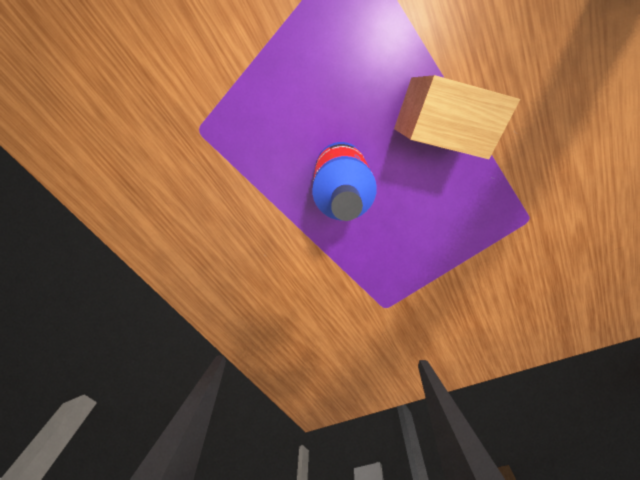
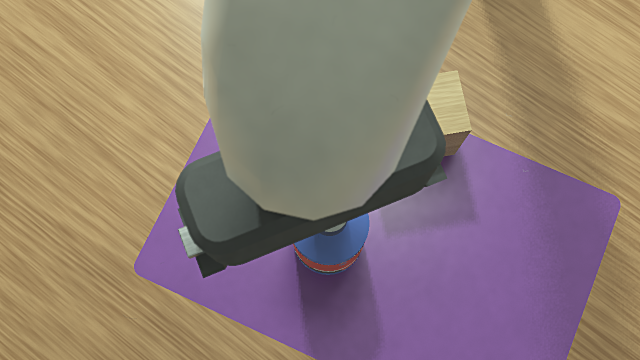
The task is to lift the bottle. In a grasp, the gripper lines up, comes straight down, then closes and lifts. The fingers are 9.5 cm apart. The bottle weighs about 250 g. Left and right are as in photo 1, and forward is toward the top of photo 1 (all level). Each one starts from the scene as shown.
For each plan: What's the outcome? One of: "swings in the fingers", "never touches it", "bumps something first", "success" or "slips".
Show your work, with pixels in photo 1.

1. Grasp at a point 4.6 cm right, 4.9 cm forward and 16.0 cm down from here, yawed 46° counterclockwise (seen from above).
Open fingertips: [337, 207] and [419, 133]
Their height above the table: 11.4 cm
Way in: a finger hits the bottle at [334, 215].
Answer: bumps something first

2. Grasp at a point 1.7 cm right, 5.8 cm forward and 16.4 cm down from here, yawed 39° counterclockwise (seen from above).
Open fingertips: [303, 192] and [388, 127]
Their height above the table: 11.1 cm
Way in: clear.
Between the pads: nothing. They close 1.0 cm to the side of it.
Answer: never touches it

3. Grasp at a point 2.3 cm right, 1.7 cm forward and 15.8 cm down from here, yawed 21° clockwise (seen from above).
Open fingertips: [301, 188] and [392, 222]
Their height above the table: 11.6 cm
Way in: clear.
The fingers overlap it by 1.8 cm from their tips.
Width at the pads: 2.7 cm
Once gripped, the pads press on it about 5° from head-on.
Weight: about 250 g
Center of mass: [342, 180], 0.5 cm horizontally from the middle of where it's gripped
The pads can hold that.
Answer: success

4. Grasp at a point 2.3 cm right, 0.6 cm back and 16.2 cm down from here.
Open fingertips: [299, 225] and [393, 226]
Their height above the table: 11.3 cm
Way in: clear.
Between the pads: nothing. They close 1.3 cm to the side of it.
Answer: never touches it
